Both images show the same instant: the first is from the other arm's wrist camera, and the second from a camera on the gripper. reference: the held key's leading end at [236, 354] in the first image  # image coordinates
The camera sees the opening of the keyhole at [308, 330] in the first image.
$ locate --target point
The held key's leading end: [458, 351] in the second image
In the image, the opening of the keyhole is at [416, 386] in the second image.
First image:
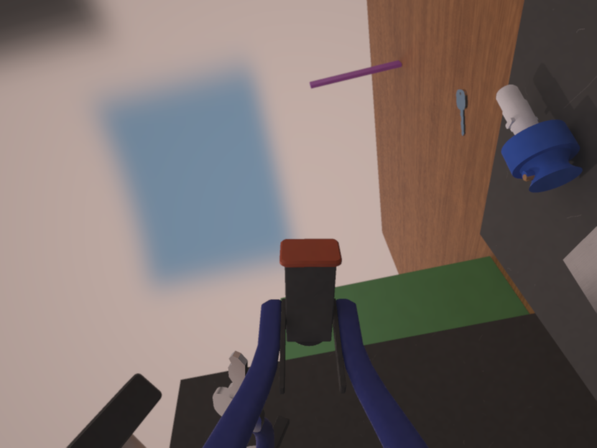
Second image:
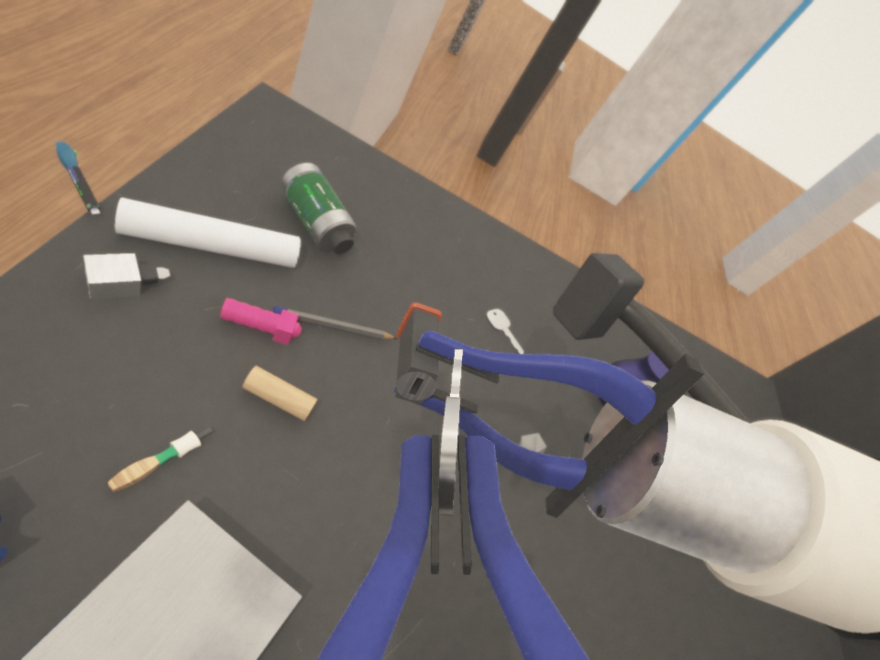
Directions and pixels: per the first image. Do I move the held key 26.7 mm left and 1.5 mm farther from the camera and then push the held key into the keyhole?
Not yet. That move goes the wrong way. Swing the held key's rear end 4° right and 8° closer to the camera, pivoting on its tip. Roll it 22° clockwise, as seen from its rear end. Shift the held key 26.7 mm right and 1.5 mm farther from the camera. Then slide it straight in.
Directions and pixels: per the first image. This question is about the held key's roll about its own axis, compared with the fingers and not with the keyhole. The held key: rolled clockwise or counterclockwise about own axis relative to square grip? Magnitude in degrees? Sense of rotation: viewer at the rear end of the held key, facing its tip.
0°
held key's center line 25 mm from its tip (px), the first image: [237, 387]
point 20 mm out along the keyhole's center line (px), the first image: [307, 365]
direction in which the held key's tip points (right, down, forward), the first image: [0.09, -0.78, -0.62]
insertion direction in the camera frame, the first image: [0.00, -0.86, -0.51]
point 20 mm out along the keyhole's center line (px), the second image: [414, 430]
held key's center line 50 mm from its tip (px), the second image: [448, 470]
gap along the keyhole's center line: 7.8 mm
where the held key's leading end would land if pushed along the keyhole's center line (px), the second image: [458, 336]
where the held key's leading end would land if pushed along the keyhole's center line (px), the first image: [234, 339]
